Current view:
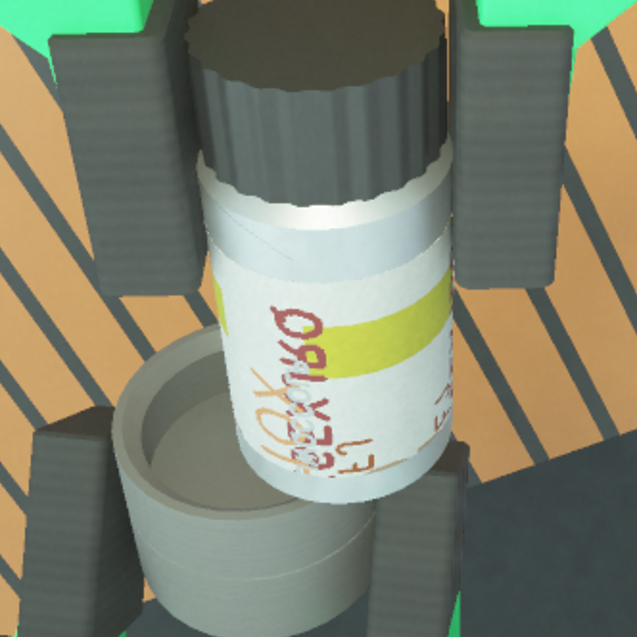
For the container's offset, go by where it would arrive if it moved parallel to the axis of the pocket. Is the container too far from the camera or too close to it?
Too close to the camera, by 8.1 mm.
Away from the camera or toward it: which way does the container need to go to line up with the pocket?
away
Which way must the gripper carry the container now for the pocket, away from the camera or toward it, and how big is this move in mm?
Away from the camera, 8.1 mm.
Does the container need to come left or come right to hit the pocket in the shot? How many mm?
Left, 11.2 mm
